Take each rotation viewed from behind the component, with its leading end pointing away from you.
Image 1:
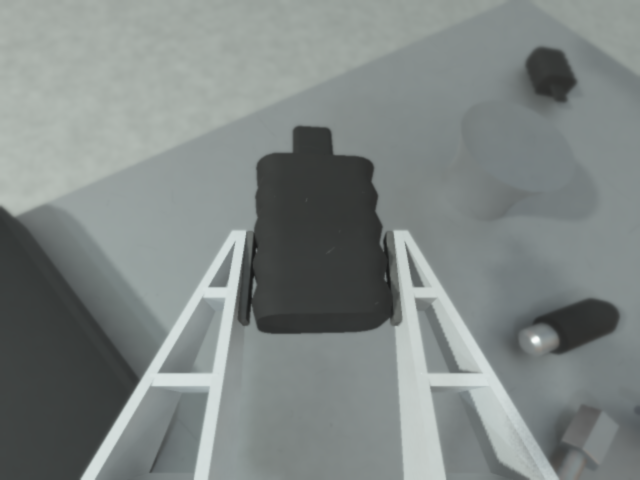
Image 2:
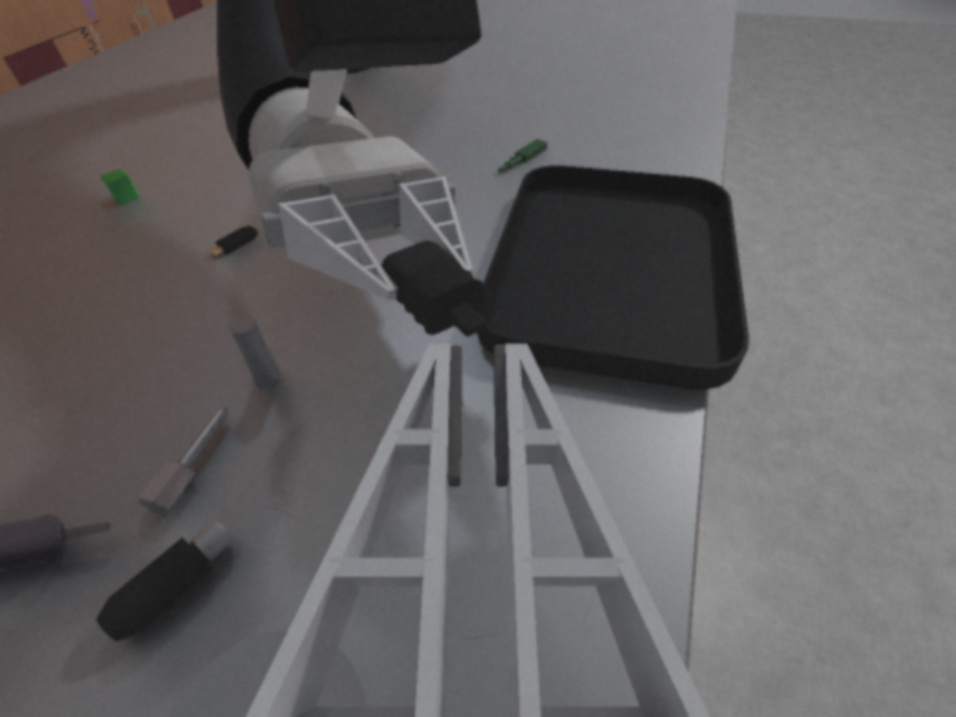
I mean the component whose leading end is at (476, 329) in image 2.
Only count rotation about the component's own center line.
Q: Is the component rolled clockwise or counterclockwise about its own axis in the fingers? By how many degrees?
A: 7 degrees clockwise

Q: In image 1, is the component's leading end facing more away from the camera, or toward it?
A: away

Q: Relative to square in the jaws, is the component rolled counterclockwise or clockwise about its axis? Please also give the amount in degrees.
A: 7 degrees clockwise
